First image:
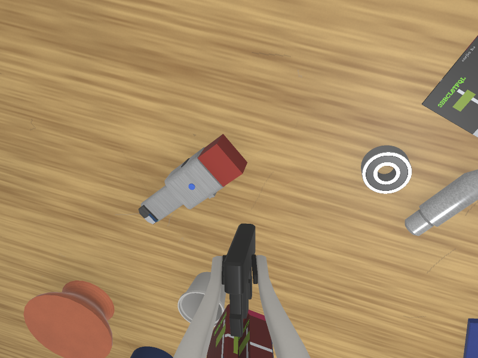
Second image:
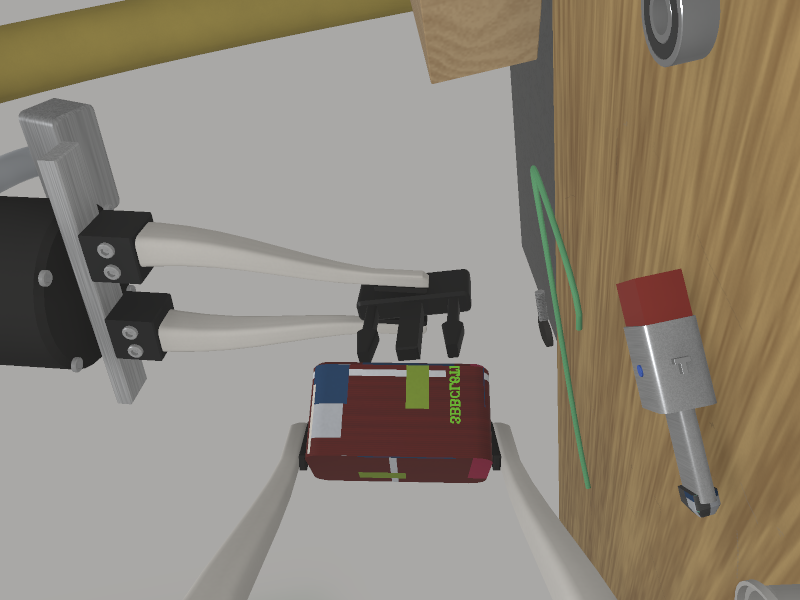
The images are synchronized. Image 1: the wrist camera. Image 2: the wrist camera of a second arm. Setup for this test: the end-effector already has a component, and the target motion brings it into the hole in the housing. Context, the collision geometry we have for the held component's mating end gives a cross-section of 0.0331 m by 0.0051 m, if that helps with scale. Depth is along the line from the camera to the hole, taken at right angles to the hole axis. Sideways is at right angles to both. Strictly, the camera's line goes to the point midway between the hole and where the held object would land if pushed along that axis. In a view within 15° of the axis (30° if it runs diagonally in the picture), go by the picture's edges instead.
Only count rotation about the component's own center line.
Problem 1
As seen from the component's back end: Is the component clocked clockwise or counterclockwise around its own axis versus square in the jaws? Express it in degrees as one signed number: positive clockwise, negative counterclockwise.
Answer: 10.7

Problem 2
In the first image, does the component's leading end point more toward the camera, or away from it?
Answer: away
